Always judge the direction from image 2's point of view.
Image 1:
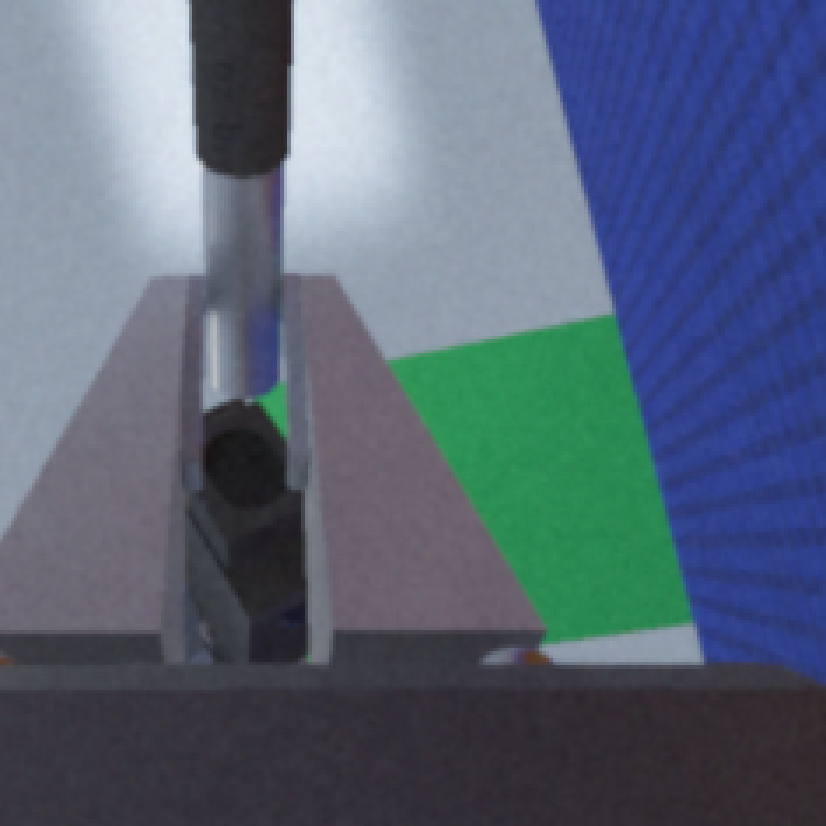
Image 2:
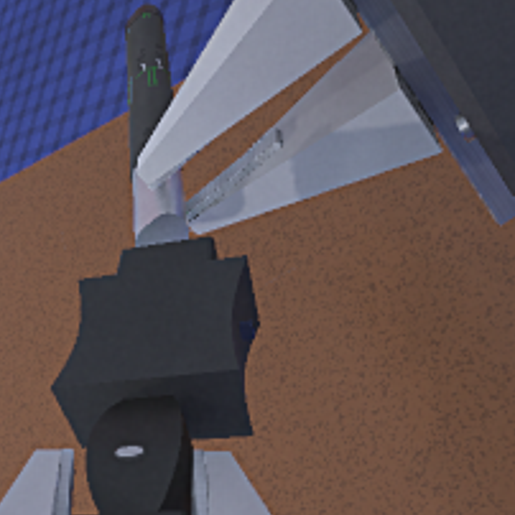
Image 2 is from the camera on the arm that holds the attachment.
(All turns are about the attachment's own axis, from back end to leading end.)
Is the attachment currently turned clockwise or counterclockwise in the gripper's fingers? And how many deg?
Counterclockwise, 16 degrees

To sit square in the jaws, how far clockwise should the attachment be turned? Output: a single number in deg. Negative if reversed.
+16
